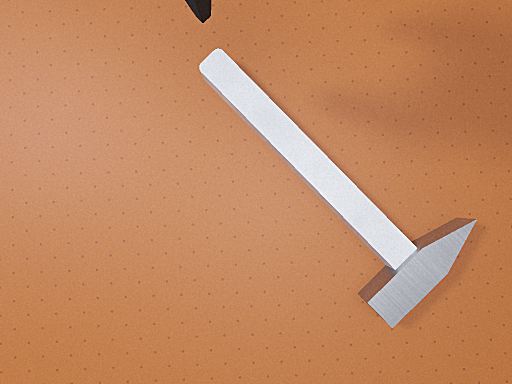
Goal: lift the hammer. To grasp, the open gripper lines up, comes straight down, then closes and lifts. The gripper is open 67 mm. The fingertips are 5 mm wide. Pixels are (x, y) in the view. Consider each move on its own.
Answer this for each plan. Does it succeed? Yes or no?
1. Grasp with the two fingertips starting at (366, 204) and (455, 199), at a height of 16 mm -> No
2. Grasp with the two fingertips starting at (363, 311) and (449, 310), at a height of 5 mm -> No
